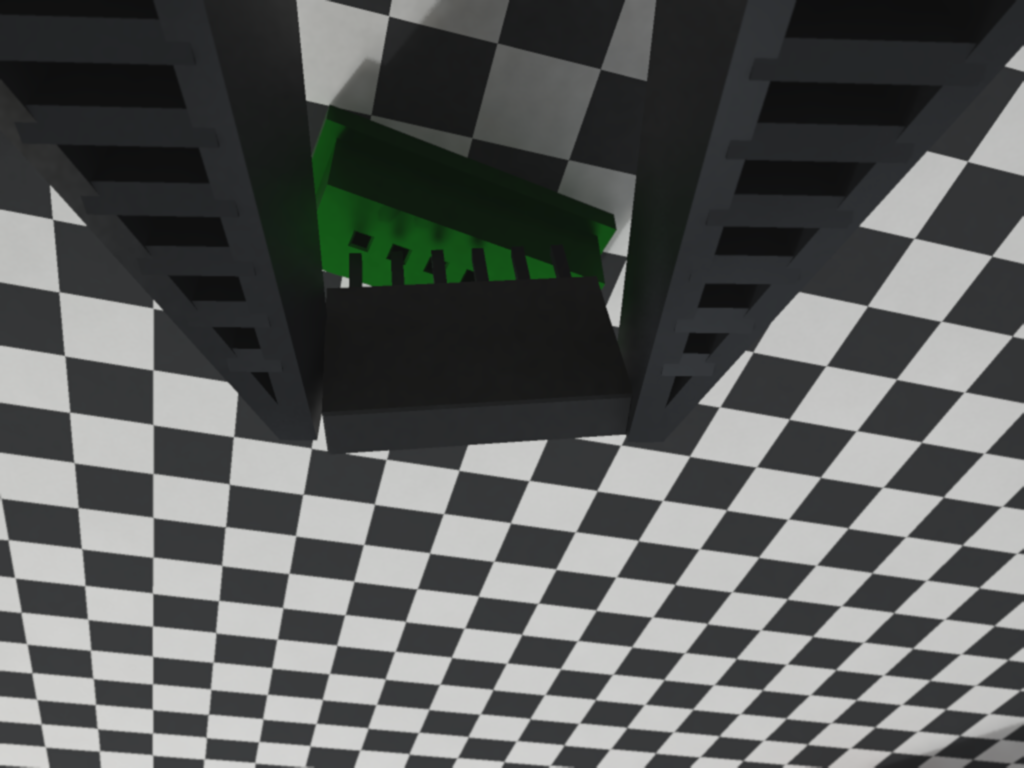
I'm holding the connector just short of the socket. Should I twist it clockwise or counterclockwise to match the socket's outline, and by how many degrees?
Clockwise, 23 degrees.
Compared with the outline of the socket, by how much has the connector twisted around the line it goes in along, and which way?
Anticlockwise, 23°.
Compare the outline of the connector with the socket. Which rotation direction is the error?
Counterclockwise
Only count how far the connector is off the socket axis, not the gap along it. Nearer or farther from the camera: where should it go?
farther
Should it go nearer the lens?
No
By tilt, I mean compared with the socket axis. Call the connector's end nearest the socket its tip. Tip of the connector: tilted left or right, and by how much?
Left by 5°
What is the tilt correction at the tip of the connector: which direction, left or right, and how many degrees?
Right, 5°
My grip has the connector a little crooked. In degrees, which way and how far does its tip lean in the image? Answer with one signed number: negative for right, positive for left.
5°
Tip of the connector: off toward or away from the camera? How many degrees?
Away, 2°
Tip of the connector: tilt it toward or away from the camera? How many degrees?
Toward, 2°
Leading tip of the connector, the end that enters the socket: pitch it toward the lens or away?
Toward the lens
